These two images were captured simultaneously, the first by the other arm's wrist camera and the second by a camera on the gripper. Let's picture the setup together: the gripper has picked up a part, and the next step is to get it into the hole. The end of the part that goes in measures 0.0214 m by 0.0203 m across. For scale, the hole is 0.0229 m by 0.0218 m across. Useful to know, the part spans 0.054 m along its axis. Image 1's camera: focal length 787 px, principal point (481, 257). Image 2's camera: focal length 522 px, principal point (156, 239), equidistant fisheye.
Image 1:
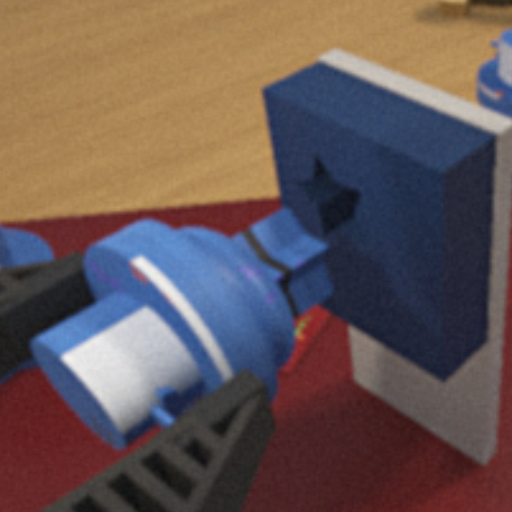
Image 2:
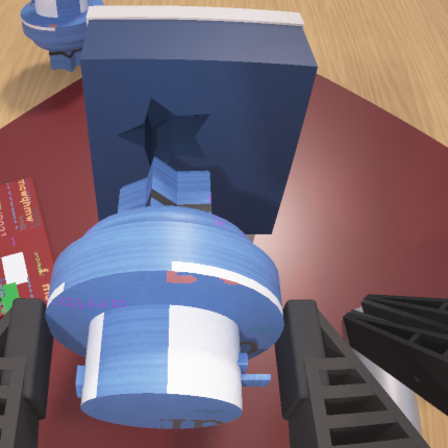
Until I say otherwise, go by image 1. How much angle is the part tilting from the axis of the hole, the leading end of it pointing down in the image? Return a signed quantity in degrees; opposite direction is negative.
1
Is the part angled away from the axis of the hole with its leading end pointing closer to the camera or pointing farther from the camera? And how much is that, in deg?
1 degree closer
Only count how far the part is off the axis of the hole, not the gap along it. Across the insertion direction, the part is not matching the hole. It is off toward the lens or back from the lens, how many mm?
Back from the lens, 4.9 mm.
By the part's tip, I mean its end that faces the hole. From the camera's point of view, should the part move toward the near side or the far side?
Toward the near side.
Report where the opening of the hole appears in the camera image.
(332, 202)
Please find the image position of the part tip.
(304, 251)
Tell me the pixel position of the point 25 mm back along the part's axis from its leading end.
(209, 310)
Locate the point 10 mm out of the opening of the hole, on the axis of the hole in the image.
(298, 223)
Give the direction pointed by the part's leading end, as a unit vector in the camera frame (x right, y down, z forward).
[0.62, -0.49, 0.61]
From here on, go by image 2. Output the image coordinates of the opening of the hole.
(166, 136)
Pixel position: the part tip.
(168, 188)
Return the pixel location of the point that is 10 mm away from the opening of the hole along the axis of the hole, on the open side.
(167, 166)
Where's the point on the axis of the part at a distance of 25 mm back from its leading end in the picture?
(165, 278)
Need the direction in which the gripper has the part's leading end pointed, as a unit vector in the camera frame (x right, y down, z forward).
[0.04, -0.80, 0.60]
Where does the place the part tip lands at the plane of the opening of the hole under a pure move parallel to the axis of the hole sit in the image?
(168, 158)
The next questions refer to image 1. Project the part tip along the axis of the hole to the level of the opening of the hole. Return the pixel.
(336, 229)
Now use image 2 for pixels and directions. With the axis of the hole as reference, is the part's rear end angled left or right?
Left
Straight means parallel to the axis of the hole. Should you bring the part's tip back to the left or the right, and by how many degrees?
The left, 2°
